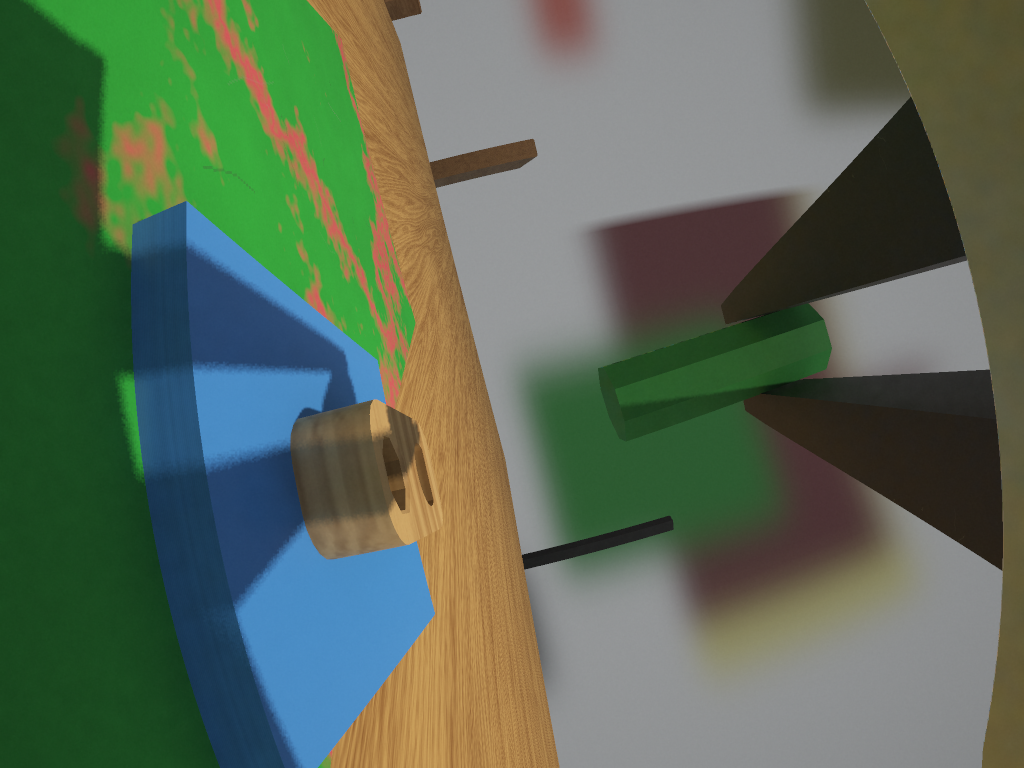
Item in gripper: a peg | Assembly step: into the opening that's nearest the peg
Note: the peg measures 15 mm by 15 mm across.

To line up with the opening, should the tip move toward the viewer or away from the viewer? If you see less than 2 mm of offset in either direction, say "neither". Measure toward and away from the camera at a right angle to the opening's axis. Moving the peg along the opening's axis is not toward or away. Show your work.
Tip at (611, 404), opening at (397, 472)
Gap along the axis ≈ 45.0 mm
Pushed straight in, it lands at (390, 458)
Its miss has a component of 3.1 px toward the viewer
Scale that way ≈ 1.14 px/mm
Offset = 3.1 / 1.14 = 2.7 mm
Answer: away
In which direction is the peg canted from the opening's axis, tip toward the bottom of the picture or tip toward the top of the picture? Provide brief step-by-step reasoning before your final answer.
Tip at (611, 404)
30 mm back along its center line: (744, 359)
If it were straight, that would be at (747, 368)
The difference has a component of 9.1 px toward the top of the picture
At about 4.81 px/mm, that's 9.1 / 4.81 = 1.9 mm
Its rear end leans asin(1.9 / 30) = 4° that way, so its tip points toward the bottom of the picture
Answer: down
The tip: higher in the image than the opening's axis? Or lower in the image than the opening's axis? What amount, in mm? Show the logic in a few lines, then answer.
Tip at (611, 404), opening at (397, 472)
Gap along the axis ≈ 45.0 mm
Pushed straight in, it lands at (390, 458)
Its miss has a component of 15.4 px toward the top of the picture
Scale that way ≈ 4.98 px/mm
Offset = 15.4 / 4.98 = 3.1 mm
Answer: 3.1 mm higher
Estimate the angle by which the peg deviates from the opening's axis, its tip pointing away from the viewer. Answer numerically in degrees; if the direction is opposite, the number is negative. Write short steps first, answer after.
If it were straight, the peg would be seen about 100° from end-on
It's seen about 100° from end-on
Its rear end leans 100 - 100 = 0°
Answer: 0
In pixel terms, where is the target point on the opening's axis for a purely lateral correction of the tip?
(613, 419)
